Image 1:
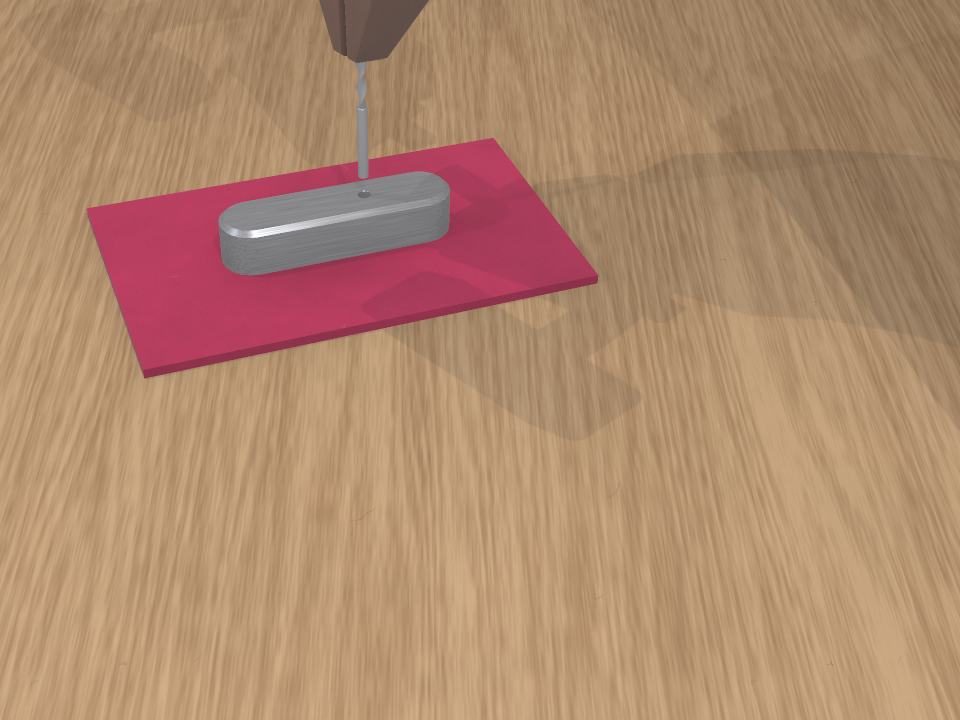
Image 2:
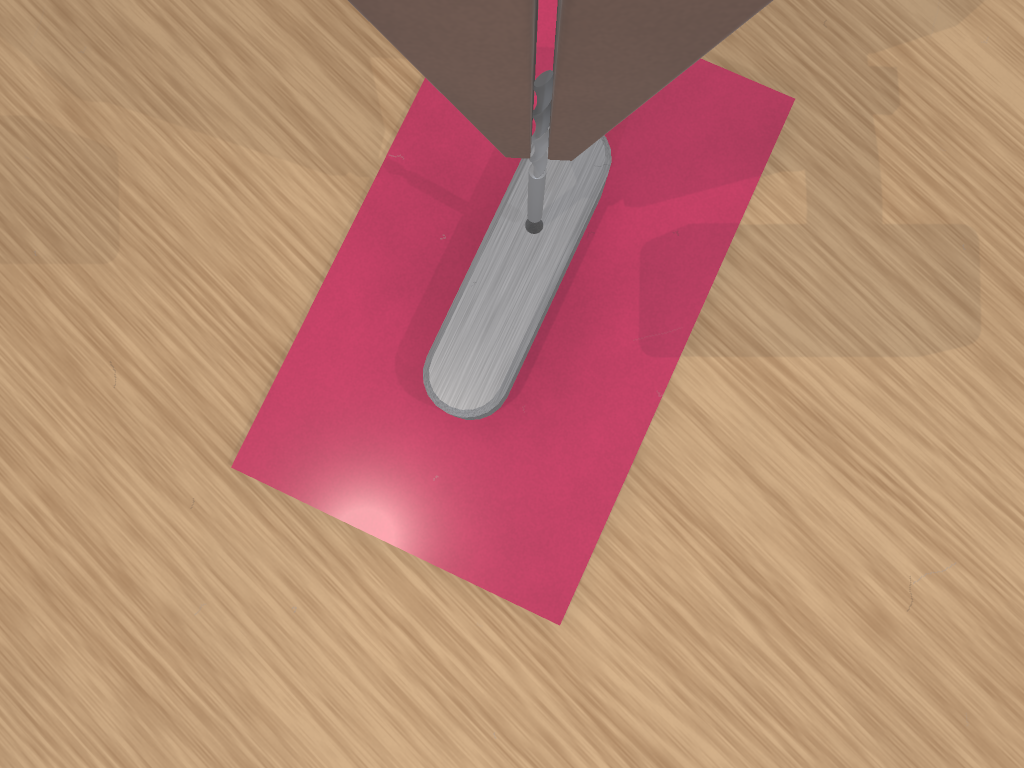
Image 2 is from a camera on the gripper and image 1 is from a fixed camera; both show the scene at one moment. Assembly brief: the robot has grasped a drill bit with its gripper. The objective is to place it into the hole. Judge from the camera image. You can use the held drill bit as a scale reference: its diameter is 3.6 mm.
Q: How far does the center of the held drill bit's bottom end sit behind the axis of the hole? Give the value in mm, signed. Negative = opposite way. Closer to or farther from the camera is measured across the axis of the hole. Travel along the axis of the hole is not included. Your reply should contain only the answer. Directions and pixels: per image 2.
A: -0.3
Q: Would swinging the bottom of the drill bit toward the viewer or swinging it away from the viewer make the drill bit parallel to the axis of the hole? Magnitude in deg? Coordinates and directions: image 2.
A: 1 deg toward
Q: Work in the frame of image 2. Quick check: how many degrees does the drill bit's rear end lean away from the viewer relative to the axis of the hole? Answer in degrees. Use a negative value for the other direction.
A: -1
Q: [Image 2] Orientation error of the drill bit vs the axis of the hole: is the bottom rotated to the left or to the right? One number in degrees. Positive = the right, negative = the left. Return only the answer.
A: 0
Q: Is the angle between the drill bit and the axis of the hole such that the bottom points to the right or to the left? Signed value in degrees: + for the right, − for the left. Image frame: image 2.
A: 0
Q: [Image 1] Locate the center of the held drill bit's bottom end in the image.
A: (363, 176)
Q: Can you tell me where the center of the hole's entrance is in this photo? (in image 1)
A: (364, 194)
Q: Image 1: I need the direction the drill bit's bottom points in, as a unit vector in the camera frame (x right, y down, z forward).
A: [-0.03, 0.77, 0.64]
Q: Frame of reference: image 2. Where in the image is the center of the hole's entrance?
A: (534, 224)
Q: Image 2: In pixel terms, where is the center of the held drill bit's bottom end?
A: (534, 215)
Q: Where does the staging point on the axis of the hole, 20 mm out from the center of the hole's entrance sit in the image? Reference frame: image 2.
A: (535, 194)
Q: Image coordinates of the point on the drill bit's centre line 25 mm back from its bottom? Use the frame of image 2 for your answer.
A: (537, 174)
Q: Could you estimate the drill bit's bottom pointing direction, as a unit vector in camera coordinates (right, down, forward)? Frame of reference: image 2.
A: [0.01, 0.08, 1.00]
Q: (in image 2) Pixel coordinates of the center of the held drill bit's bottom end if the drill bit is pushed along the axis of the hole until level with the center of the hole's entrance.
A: (534, 225)
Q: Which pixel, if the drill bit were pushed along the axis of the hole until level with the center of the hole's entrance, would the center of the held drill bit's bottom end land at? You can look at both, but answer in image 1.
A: (363, 194)
